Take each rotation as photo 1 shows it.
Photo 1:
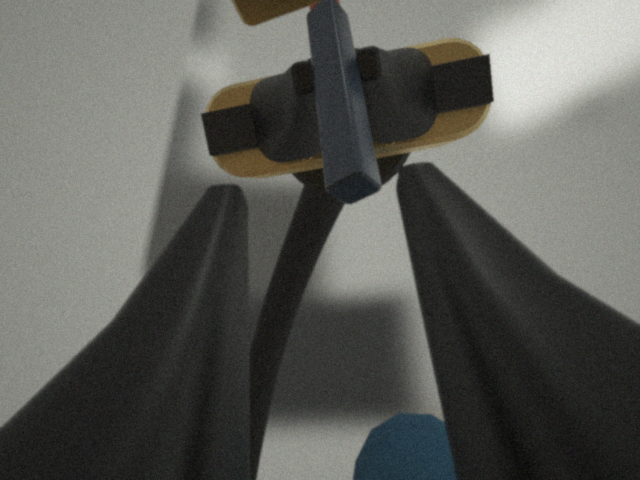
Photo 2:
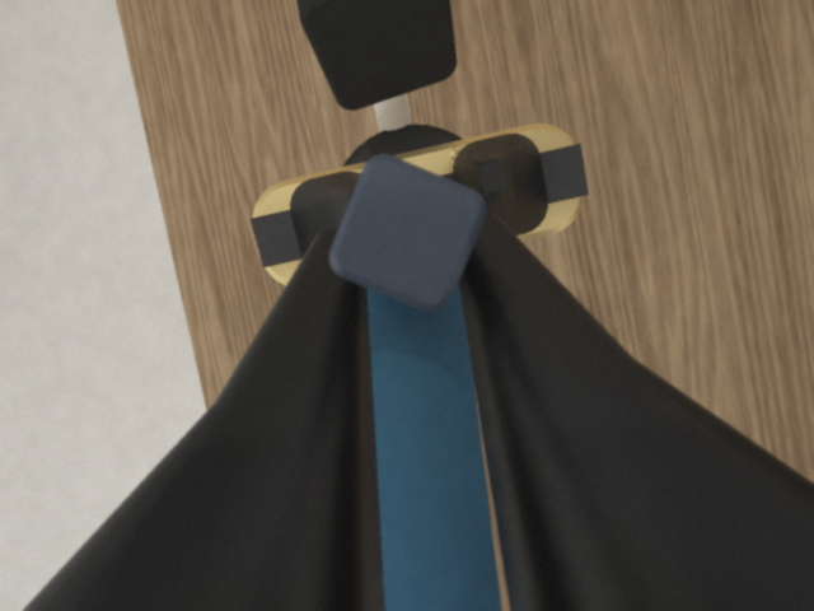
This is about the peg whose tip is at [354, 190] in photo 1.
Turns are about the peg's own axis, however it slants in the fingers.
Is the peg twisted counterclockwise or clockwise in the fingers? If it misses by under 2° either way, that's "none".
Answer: Counterclockwise
